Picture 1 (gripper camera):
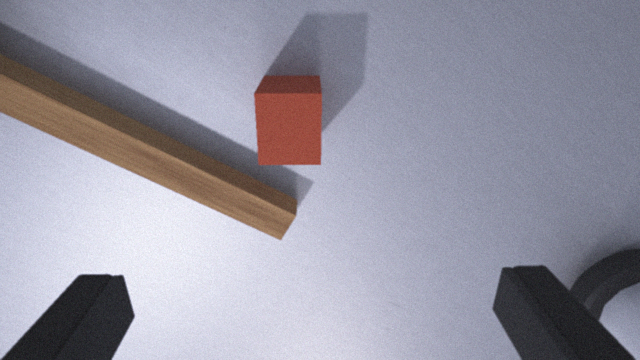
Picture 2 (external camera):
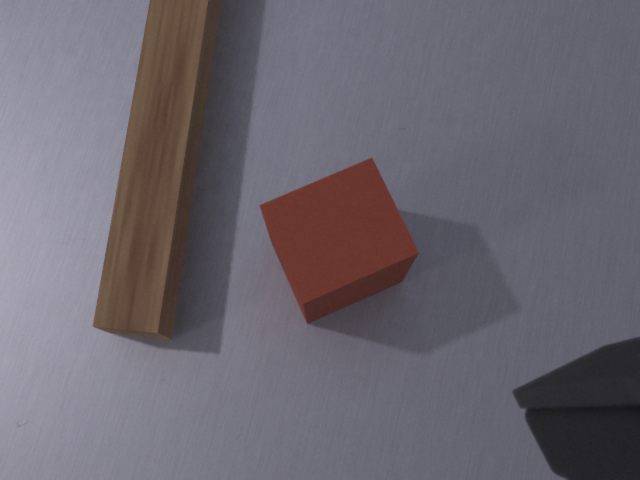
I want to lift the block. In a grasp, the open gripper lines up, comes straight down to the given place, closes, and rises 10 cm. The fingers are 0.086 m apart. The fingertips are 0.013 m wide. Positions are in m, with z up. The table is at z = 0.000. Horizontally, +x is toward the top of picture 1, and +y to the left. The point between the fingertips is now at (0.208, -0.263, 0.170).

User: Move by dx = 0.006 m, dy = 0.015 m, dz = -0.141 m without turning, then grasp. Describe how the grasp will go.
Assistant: It's held firmly, and lifts cleanly.

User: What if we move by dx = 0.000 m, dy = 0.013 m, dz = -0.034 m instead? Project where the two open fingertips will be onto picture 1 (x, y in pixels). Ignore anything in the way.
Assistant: (134, 219) and (408, 214)

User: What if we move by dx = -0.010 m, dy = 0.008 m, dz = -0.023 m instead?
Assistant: (142, 268) and (429, 263)

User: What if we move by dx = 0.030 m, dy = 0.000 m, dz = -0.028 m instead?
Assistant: (150, 134) and (473, 129)

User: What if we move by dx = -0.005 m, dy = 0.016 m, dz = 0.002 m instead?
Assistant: (63, 318) and (428, 310)
